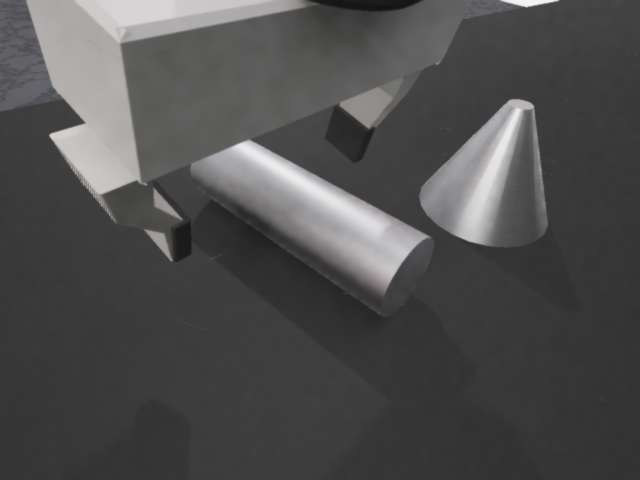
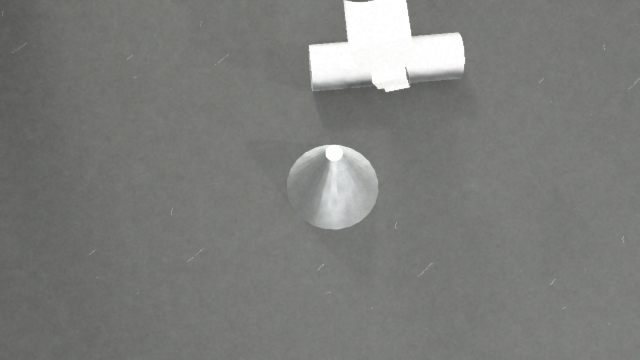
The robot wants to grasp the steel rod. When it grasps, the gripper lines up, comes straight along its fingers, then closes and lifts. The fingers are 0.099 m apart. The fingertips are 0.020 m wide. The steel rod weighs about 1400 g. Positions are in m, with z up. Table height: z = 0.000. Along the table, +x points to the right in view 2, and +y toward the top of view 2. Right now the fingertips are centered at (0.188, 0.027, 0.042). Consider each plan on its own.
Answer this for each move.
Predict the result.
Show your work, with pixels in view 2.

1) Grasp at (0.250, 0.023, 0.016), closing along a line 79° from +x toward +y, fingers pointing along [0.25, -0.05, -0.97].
Open fingertips: (449, 99) and (462, 7)
Their height above the table: 0.016 m
Way in: clear.
The fingers overlap it by 0.028 m from their tips.
Width at the pads: 0.044 m
Once gripped, the pads press on it about 10° from head-on.
Weight: about 1400 g
Center of mass: (384, 61)
That's more twist than the pads can resist.
Answer: It swings in the fingers, since they grip too far from its center of mass.

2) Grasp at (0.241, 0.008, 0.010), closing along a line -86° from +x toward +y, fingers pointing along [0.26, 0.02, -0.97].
Open fingertips: (439, 24) and (453, 118)
Their height above the table: 0.010 m
Way in: clear.
The fingers overlap it by 0.034 m from their tips.
Width at the pads: 0.040 m
Once gripped, the pads press on it head-on.
Weight: about 1400 g
Center of mass: (384, 61)
That's more twist than the pads can resist.
Answer: It swings in the fingers, since they grip too far from its center of mass.

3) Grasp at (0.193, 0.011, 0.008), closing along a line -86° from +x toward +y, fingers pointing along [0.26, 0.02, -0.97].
Open fingertips: (386, 23) and (399, 116)
Their height above the table: 0.008 m
Way in: clear.
The fingers overlap it by 0.037 m from their tips.
Width at the pads: 0.041 m
Once gripped, the pads press on it head-on.
Weight: about 1400 g
Center of mass: (384, 61)
The pads can hold that.
Answer: It's held firmly, and lifts cleanly.
